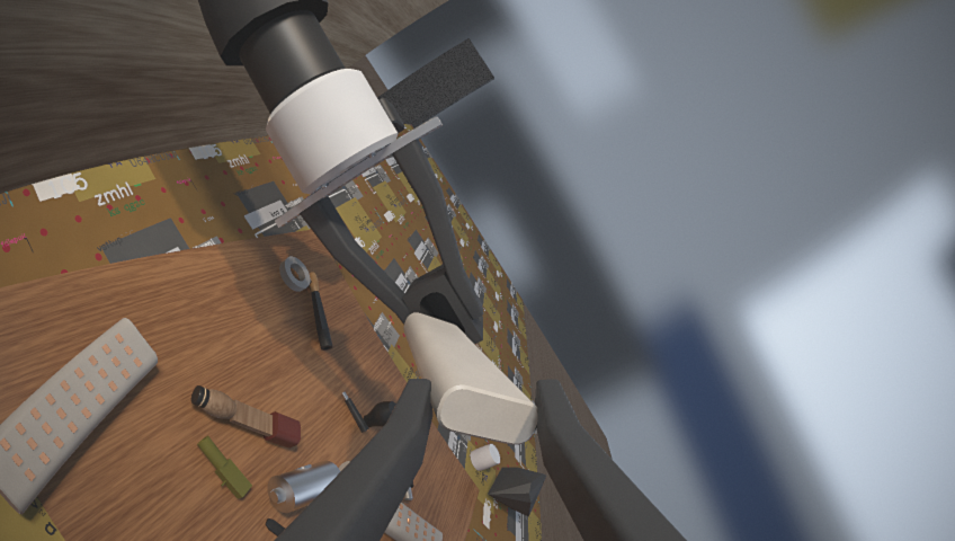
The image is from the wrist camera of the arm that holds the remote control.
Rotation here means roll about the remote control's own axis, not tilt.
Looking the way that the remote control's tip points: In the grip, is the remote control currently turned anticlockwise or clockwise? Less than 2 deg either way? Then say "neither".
Clockwise
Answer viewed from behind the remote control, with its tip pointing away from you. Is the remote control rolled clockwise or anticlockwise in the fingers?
Clockwise
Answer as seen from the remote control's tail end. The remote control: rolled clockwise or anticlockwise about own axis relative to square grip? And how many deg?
Clockwise, 20 deg
